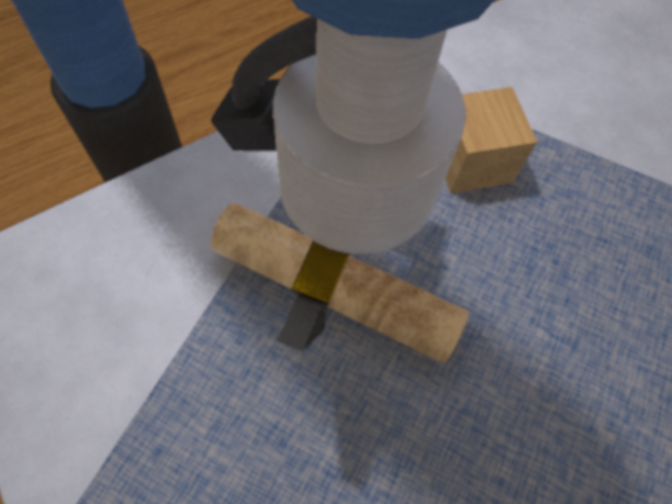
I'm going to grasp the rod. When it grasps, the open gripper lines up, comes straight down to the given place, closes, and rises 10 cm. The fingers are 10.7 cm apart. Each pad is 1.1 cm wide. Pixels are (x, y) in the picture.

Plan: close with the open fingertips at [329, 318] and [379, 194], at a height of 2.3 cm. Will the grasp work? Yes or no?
Yes
